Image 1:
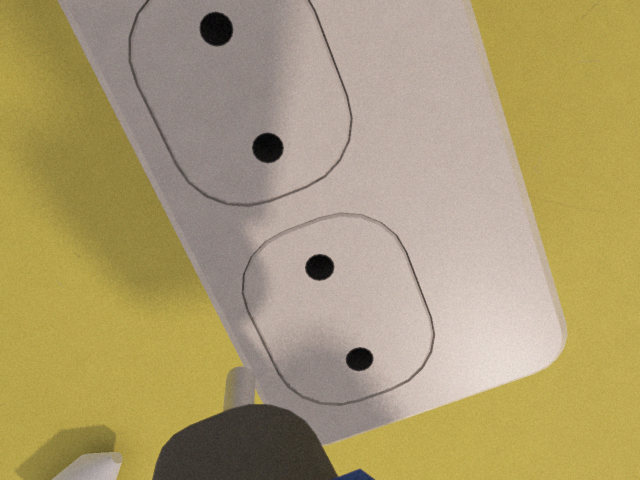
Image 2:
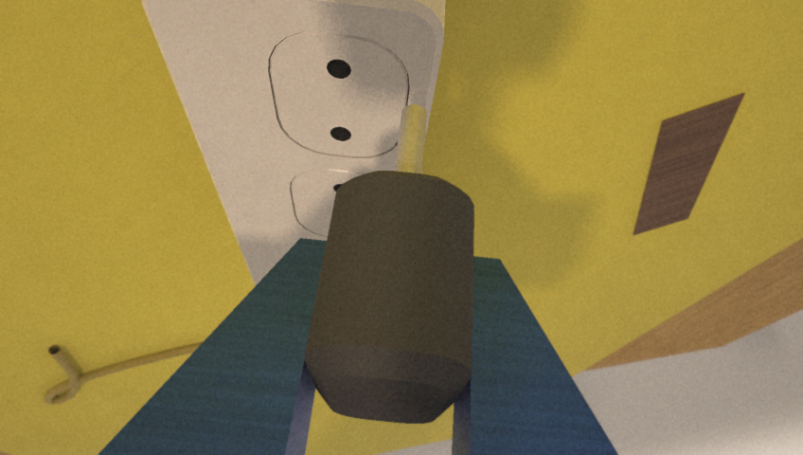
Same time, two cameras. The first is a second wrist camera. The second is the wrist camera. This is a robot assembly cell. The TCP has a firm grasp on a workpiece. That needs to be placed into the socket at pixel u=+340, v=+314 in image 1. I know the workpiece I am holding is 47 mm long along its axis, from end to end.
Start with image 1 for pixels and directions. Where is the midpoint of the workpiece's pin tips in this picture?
[267, 424]
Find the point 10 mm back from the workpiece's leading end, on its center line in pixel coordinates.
[266, 466]
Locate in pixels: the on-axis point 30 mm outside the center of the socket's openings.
[355, 422]
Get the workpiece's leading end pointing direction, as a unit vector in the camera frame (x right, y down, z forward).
[-0.06, -0.37, 0.93]
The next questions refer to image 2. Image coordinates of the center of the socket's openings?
[339, 104]
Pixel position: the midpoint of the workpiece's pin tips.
[410, 147]
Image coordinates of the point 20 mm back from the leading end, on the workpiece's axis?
[401, 239]
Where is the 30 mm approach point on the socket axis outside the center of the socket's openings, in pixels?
[317, 223]
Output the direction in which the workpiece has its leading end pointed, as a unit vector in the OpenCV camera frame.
[0.09, -0.85, 0.51]
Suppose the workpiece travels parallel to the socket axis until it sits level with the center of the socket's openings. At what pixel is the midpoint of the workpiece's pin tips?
[415, 91]
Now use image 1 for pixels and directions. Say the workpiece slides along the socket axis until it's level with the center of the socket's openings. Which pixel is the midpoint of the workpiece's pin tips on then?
[269, 372]
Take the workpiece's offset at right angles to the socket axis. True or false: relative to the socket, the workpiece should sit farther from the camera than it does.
False
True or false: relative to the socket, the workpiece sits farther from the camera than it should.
True
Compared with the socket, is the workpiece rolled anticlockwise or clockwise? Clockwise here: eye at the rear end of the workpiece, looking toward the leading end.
Anticlockwise
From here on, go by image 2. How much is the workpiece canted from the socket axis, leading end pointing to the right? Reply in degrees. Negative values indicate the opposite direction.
1
